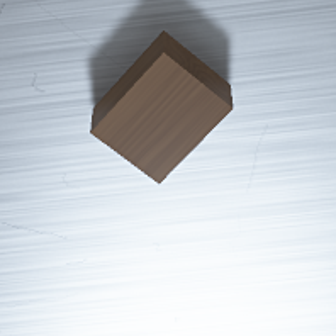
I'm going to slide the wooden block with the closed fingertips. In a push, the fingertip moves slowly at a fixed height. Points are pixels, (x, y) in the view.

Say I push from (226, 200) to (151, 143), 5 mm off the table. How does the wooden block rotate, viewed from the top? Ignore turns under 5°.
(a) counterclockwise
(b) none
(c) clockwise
c
